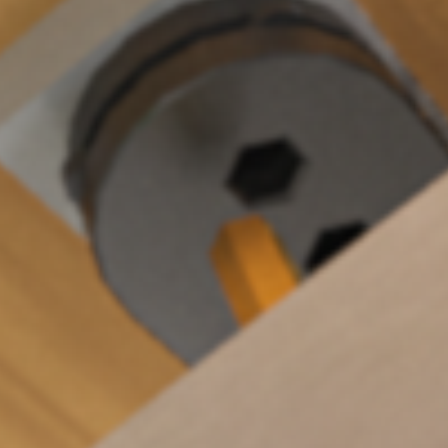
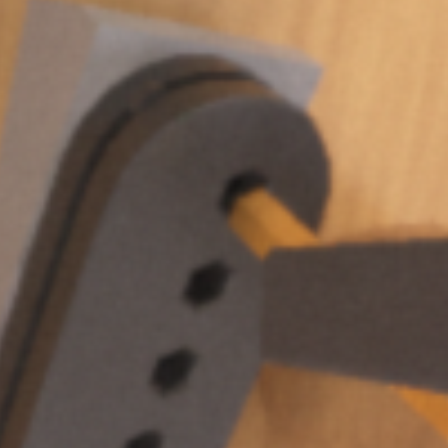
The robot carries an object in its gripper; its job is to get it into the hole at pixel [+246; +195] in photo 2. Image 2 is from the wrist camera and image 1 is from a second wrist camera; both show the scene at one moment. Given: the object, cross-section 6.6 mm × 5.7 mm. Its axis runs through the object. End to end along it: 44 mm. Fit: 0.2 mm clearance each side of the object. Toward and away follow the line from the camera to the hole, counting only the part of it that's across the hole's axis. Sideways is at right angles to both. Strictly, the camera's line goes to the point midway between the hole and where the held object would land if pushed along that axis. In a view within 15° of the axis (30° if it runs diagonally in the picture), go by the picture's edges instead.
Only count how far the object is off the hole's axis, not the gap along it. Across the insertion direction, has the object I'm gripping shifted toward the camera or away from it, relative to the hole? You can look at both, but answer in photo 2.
It has shifted toward the camera.

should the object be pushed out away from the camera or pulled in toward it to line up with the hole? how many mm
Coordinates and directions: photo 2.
pushed out away from the camera, 4.5 mm

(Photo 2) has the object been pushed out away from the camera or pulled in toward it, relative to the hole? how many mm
pulled in toward the camera, 4.5 mm
